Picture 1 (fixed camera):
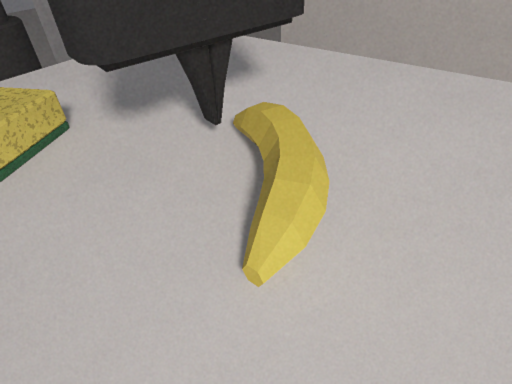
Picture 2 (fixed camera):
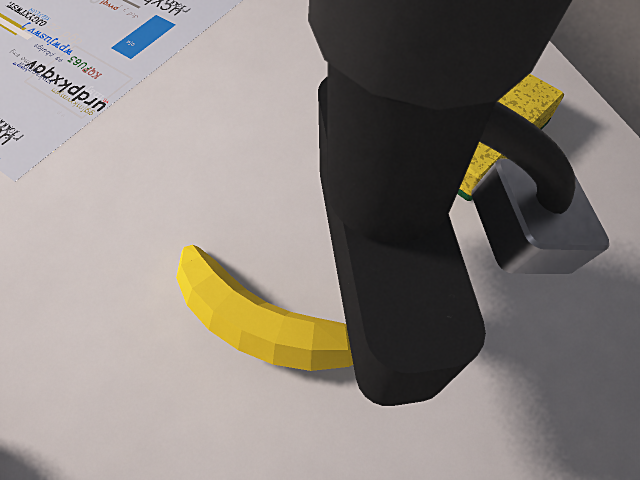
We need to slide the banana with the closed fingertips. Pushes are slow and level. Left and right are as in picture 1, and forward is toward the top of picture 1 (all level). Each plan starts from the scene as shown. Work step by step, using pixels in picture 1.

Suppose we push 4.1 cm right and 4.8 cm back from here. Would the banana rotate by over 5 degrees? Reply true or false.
Center of mass: (282, 161)
Path: (212, 121) to (276, 159)
The line of the push goes through the center of mass.
The fingertip meets that side 70° from head-on, so it slides along it, and the force ends up left of the center of mass.
That turns it clockwise.
Answer: true

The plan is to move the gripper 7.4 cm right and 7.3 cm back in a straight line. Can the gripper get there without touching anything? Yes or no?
Path of the gripper's tip: (212, 121) to (342, 184)
Height above the table: 1.3 cm to 1.3 cm
After 3.0 cm, a finger hits the banana at (251, 137).
Answer: No

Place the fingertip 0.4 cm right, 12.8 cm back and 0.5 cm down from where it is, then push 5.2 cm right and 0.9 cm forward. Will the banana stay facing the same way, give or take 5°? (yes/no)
Center of mass: (282, 161)
Path: (192, 282) to (317, 262)
Looking along the push, its line passes 6.9 cm right of the center of mass.
Pushing on the right turns it counterclockwise.
Answer: no

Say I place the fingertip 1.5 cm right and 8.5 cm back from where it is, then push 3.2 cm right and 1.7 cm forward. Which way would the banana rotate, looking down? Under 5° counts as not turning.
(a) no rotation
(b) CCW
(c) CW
Center of mass: (282, 161)
Path: (226, 201) to (289, 178)
Looking along the push, its line passes 1.5 cm right of the center of mass.
Pushing on the right turns it counterclockwise.
Answer: b
